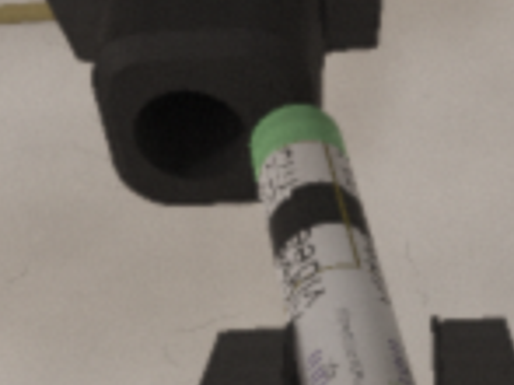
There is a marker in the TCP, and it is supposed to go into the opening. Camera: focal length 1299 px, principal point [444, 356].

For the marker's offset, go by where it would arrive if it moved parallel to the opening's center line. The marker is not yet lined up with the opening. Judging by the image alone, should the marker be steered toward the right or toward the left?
Toward the left
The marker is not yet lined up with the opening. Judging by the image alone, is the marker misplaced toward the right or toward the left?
Toward the right
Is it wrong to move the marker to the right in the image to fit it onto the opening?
Yes
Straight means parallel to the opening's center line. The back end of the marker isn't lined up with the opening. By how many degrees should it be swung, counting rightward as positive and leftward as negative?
-10.4°
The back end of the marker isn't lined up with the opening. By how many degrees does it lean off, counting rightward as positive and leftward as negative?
+10.4°
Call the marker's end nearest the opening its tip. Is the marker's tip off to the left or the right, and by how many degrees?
The left, 10.4°
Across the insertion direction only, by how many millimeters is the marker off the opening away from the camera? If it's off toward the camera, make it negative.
-5 mm
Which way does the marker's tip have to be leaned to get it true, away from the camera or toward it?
Toward
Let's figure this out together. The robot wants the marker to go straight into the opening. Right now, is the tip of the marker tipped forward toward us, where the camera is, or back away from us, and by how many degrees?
Back away from us, 3.3 degrees.
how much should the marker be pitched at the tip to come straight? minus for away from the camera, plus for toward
+3.3°
